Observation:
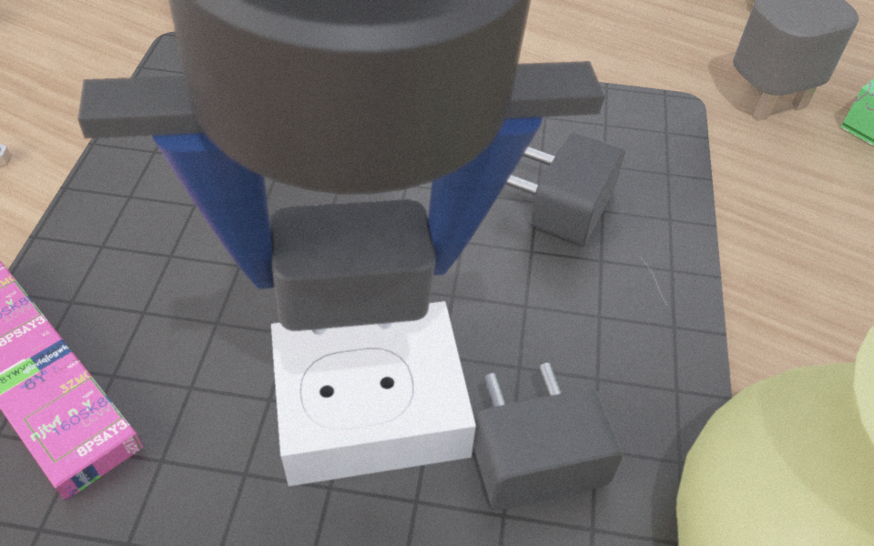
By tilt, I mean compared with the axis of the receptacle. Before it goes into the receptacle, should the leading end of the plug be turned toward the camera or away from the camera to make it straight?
toward
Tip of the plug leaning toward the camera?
No
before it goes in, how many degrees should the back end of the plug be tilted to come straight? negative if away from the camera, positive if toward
-2.4°
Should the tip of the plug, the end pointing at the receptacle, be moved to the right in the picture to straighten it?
Yes
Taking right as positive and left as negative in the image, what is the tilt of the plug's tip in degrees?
-2.7°
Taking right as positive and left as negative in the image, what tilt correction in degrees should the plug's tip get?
2.7°
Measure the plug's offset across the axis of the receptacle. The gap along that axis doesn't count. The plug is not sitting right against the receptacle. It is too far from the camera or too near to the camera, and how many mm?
Too far from the camera, by 3.8 mm.
